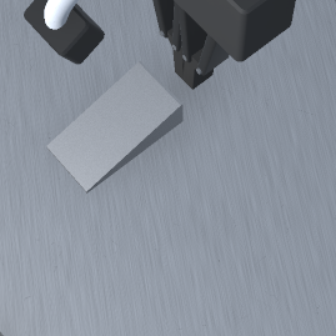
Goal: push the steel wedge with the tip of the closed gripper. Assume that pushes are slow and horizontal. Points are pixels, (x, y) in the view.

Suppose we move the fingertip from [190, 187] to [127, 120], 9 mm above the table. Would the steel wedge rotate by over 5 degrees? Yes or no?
No
